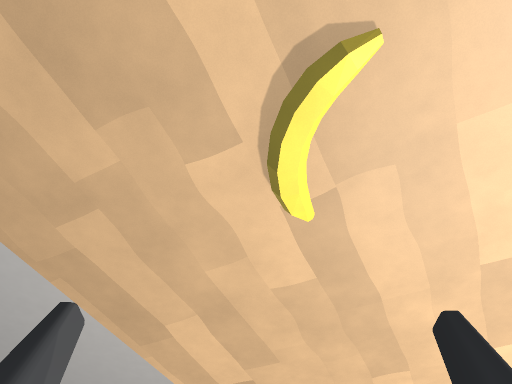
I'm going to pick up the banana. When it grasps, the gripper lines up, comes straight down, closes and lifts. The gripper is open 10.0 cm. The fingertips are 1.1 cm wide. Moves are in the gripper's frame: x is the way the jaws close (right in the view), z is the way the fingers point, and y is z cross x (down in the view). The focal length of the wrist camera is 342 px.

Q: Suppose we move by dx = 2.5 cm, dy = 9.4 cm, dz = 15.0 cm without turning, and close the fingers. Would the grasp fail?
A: Yes.
